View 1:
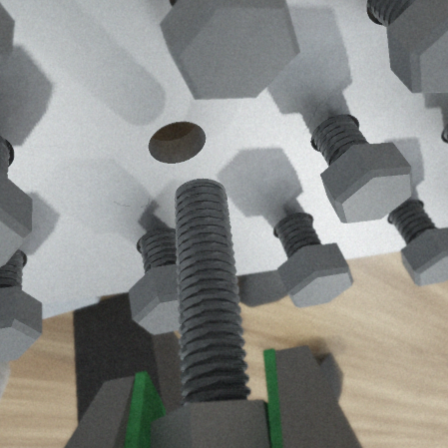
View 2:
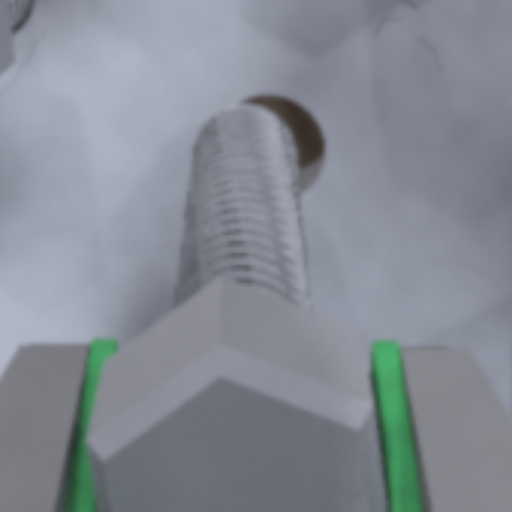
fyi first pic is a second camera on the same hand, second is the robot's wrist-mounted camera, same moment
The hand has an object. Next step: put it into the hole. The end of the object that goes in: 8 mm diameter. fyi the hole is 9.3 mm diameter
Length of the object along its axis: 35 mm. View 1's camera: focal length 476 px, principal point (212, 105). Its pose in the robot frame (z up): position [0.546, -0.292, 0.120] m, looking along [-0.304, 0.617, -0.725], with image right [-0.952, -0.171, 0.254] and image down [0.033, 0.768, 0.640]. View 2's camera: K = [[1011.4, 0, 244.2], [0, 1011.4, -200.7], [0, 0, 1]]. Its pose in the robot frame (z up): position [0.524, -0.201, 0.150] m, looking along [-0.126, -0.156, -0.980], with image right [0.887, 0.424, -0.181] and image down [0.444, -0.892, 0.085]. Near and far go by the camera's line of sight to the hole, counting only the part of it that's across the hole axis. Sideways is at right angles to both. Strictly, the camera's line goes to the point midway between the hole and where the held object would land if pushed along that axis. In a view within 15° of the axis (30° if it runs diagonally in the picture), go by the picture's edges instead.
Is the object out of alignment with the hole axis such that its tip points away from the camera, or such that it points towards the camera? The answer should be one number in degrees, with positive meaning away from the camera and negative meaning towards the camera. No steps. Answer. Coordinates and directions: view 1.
-1
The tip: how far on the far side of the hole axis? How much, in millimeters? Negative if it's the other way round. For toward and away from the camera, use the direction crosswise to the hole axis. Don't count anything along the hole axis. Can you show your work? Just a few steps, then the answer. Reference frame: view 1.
View 1: tip at (200, 193), hole at (177, 143)
View 2: tip at (244, 151), hole at (271, 147)
Let g be the gap along the axis, d the offset away from view 1's camera, and s the offset to the right in view 1
s ≈ 1.2 mm
In view 1 it looks 8.2 mm out along the axis: 0.72 g + 0.69 d - 0.01 s = 8.2
In view 2 it looks 1.0 mm out along the axis: 0.43 g - 0.88 d + 0.2 s = 1.0
Solving: g = 8.3 mm, d = 3.2 mm
Answer: 3.2
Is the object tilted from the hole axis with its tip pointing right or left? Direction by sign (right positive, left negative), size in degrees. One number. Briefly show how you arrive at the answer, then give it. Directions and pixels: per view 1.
Tip at (200, 193)
30 mm back along its center line: (218, 428)
If it were straight, that would be at (268, 415)
The difference has a component of 51.2 px left
At about 9.64 px/mm, that's 51.2 / 9.64 = 5.3 mm
Its back end leans asin(5.3 / 30) = 10° that way, so its tip points right
Answer: 10
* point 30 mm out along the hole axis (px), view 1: (231, 329)
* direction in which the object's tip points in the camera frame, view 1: [-0.08, -0.69, 0.72]
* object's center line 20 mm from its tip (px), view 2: (242, 304)
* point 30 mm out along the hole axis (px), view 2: (188, 372)
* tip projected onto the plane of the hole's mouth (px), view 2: (262, 109)
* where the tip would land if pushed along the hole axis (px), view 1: (188, 153)
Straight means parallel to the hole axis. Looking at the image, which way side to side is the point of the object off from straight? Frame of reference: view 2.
Left
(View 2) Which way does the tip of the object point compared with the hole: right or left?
Left
